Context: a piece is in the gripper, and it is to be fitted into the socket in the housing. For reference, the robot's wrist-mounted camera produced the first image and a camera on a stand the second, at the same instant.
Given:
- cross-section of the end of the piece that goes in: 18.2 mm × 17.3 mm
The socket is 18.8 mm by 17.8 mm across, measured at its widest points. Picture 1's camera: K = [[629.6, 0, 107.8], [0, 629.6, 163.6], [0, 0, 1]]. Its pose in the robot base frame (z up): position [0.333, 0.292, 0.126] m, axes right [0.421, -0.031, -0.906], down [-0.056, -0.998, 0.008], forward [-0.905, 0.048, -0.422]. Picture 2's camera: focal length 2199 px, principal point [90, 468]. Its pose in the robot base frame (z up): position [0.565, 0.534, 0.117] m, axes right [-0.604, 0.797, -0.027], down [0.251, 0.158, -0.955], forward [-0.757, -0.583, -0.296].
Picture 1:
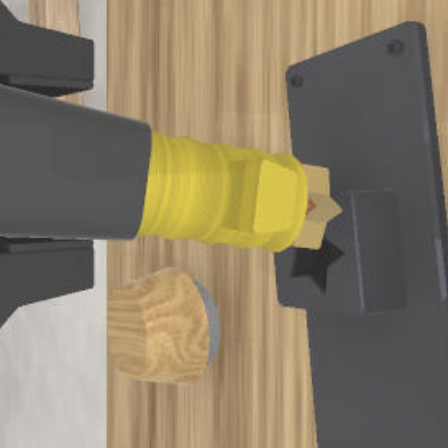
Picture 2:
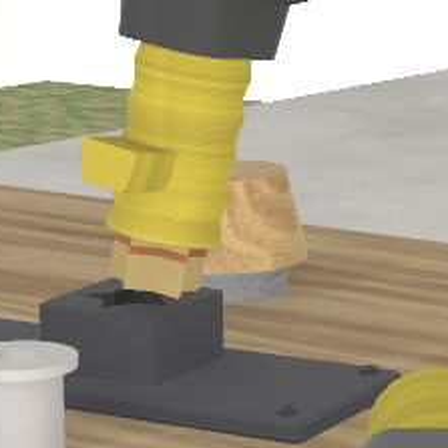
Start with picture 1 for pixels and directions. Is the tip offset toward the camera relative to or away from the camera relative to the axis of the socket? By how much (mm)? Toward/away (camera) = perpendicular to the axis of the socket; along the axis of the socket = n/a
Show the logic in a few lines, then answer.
Picture 1: tip at [316, 208], socket at [311, 252]
Picture 2: tip at [153, 286], socket at [131, 296]
Let g be the gap along the axis, d the offset away from picture 1's camera, and s the offset downward in picture 1
s ≈ -10.2 mm
In picture 1 it looks -2.5 mm out along the axis: 0.74 g + 0.67 d + 0.03 s = -2.5
In picture 2 it looks 1.9 mm out along the axis: 0.98 g + 0.19 d + 0.11 s = 1.9
Solving: g = 4.7 mm, d = -8.5 mm
So: Toward, 8.5 mm

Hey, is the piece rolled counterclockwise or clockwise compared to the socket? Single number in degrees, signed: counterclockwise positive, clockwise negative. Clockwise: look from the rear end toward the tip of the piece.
-7

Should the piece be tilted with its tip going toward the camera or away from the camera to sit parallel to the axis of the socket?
Away

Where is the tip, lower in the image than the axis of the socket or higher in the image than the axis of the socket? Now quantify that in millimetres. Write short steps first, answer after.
Tip at [316, 208], socket at [311, 252]
Gap along the axis ≈ 4.9 mm
Pushed straight in, it lands at [333, 207]
Its miss has a component of 43.8 px up in the image
Scale that way ≈ 4.28 px/mm
Offset = 43.8 / 4.28 = 10.2 mm
So: Higher, 10.2 mm

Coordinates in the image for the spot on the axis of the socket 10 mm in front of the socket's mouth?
[278, 255]

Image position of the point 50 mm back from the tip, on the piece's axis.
[109, 178]

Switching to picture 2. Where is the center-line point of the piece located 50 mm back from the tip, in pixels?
[199, 31]

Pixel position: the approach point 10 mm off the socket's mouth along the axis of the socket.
[130, 247]

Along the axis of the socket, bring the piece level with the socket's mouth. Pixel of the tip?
[153, 310]

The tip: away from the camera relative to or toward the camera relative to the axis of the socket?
Toward
